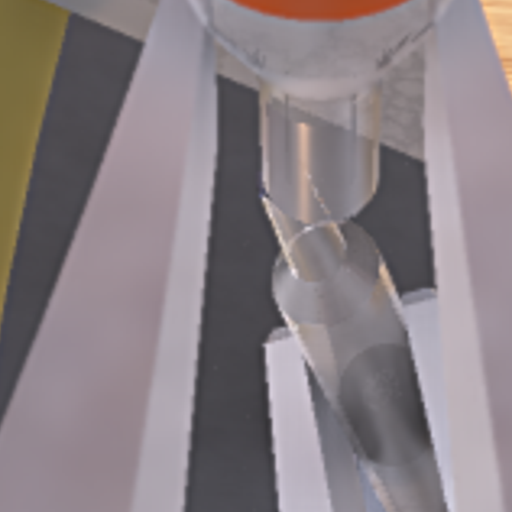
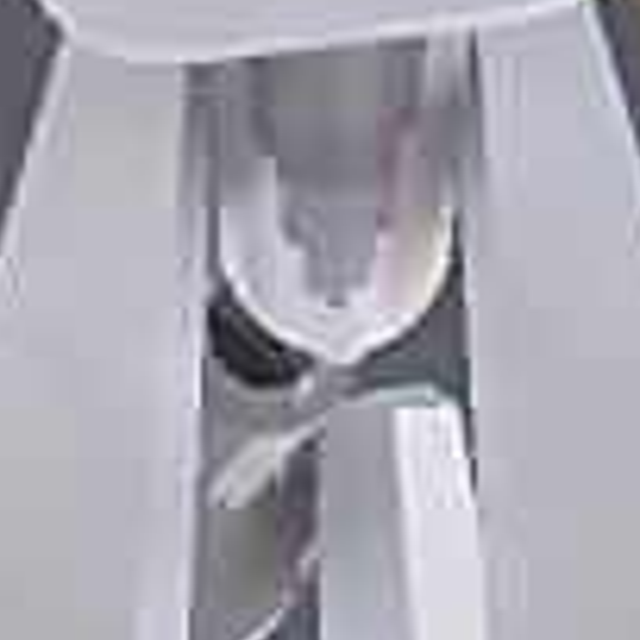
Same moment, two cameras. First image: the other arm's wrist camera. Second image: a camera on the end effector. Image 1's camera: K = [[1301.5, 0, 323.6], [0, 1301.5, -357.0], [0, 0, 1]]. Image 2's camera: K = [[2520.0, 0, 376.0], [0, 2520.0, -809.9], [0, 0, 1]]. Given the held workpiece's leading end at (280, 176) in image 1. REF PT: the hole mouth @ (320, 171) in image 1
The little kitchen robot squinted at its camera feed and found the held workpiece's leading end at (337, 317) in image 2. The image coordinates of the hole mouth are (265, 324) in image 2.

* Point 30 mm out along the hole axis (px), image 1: (321, 350)
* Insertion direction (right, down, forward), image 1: [0.00, -0.85, -0.53]
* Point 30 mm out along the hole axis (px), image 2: (431, 125)
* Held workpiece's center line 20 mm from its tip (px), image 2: (335, 202)
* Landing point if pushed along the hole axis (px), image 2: (333, 321)
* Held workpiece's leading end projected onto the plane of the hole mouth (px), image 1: (280, 171)
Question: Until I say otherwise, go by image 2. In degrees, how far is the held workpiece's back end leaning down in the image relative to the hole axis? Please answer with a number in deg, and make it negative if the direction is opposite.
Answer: 2
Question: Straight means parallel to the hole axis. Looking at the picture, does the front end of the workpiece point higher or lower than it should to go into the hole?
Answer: higher
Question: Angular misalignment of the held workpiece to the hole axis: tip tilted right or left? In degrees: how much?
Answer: 16° right
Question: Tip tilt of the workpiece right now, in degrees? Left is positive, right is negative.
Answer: -16°
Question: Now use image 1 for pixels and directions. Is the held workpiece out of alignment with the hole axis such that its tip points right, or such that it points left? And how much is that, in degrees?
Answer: 16° left
